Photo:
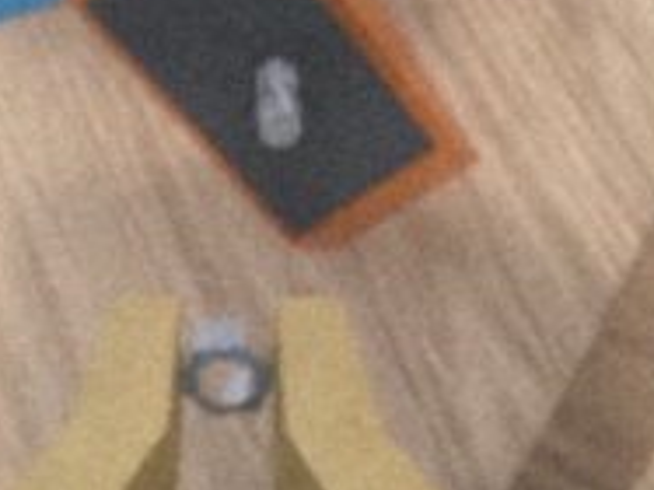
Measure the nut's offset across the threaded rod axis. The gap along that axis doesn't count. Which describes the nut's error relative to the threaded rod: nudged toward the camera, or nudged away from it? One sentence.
It's nudged away from the camera.

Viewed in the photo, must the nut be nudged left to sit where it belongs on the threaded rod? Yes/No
No
